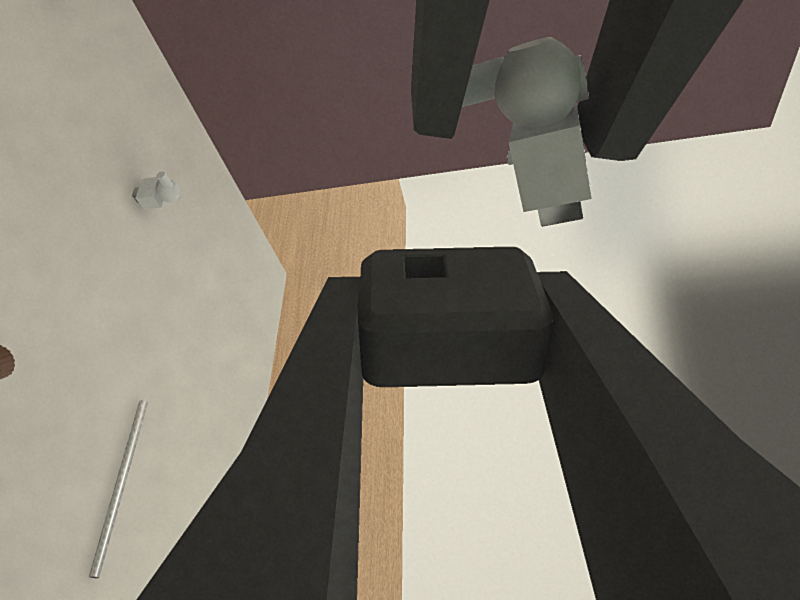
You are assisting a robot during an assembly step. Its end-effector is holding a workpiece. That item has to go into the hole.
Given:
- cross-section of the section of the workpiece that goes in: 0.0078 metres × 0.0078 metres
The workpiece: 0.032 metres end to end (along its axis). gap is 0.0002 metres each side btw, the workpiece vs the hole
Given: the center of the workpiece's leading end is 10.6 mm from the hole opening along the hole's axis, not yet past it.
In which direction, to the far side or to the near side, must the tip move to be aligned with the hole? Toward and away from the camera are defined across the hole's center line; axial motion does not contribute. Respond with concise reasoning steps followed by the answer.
Tip at (561,215), hole at (424,265)
Gap along the axis ≈ 10.6 mm
Pushed straight in, it lands at (554,262)
Its miss has a component of 12.7 px to the far side
Scale that way ≈ 2.64 px/mm
Offset = 12.7 / 2.64 = 4.8 mm
Answer: near side
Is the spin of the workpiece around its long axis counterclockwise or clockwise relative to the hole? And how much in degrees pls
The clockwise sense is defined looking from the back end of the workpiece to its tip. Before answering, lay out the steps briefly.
Across its tip, its midline runs from (541,219) to (582,211)
Matched to the hole, that would run from (541,221) to (582,210)
So it's rolled about 13° clockwise
Answer: 13° clockwise
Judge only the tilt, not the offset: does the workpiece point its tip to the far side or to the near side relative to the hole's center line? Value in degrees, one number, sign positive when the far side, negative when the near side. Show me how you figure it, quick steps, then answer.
If it were straight, the workpiece would be seen about 63° from end-on
It's seen about 69° from end-on
Its back end leans 69 - 63 = 6° to the far side, so its tip points to the near side
Answer: -6
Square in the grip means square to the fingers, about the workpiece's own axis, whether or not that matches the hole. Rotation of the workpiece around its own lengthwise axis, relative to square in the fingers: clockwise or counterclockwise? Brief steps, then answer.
Across its tip, its midline runs from (541,219) to (582,211)
Square in the fingers, that would run from (542,221) to (581,210)
So it's rolled about 17° clockwise
Answer: clockwise
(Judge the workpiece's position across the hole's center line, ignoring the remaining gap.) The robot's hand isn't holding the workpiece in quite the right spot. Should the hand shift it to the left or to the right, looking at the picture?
It should shift it to the left.
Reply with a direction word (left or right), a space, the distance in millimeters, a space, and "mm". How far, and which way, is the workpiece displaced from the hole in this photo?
right 25.8 mm
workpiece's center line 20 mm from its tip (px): (542,112)
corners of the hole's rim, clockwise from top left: (404,255), (443,254), (446,276), (405,277)
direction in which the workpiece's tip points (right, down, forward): [0.29, 0.86, 0.42]
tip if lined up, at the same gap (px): (425,219)
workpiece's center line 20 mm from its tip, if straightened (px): (578,112)
